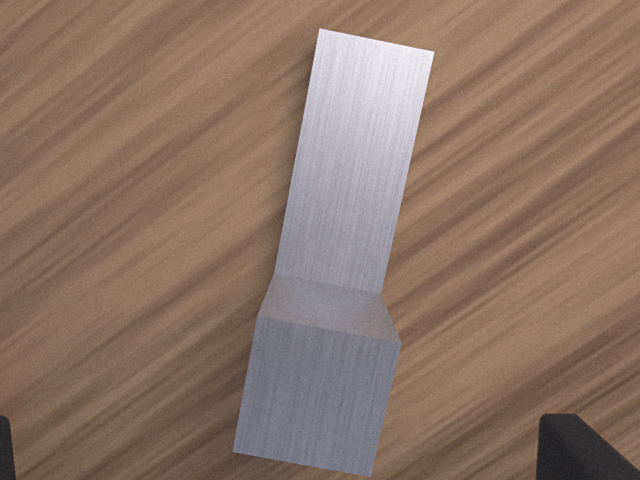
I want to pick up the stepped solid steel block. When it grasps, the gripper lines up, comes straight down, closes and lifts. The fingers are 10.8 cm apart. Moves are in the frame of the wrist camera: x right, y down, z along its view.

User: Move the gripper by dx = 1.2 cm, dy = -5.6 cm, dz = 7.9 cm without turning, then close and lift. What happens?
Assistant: The fingers miss it, and close on air.
